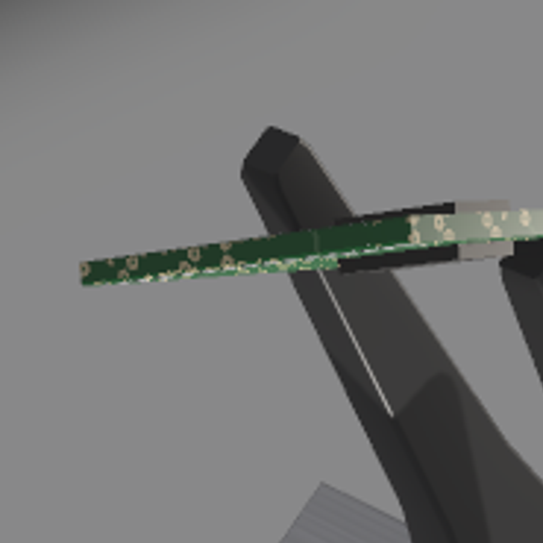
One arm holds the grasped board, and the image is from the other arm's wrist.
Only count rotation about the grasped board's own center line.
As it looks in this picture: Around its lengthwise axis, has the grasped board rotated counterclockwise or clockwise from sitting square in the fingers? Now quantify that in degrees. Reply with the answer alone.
Counterclockwise, 25 deg
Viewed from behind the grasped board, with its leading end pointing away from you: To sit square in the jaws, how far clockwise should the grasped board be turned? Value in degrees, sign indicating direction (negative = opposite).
-25
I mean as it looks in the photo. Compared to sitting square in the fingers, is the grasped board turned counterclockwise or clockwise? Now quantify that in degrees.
Counterclockwise, 25 deg
